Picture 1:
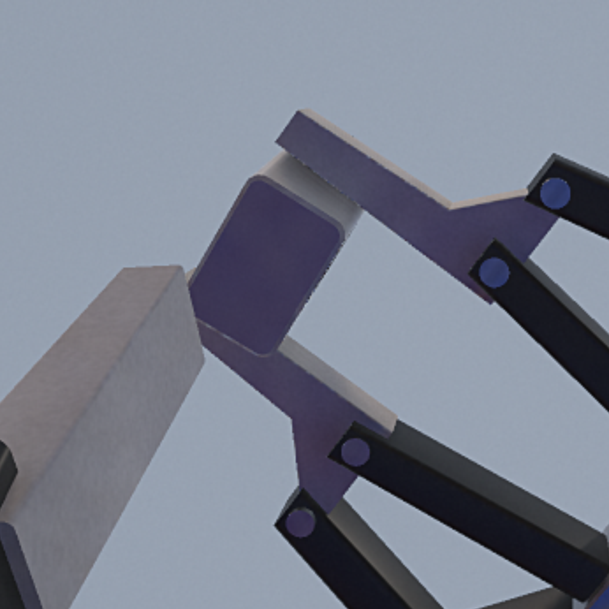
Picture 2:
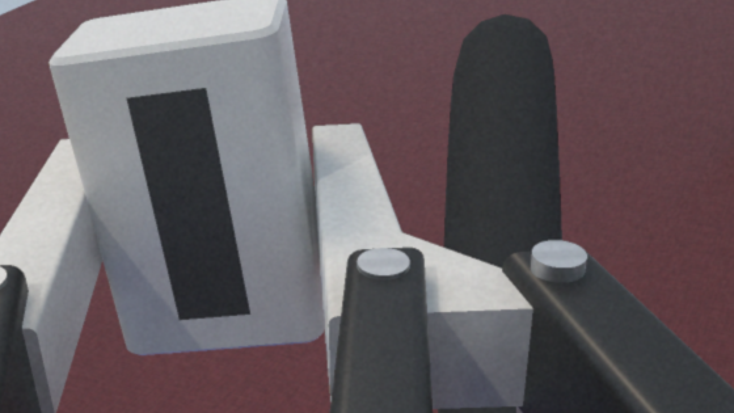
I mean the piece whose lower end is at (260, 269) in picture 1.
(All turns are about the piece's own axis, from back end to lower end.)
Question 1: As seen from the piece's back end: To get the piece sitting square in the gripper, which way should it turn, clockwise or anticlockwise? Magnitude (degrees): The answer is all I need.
5° anticlockwise
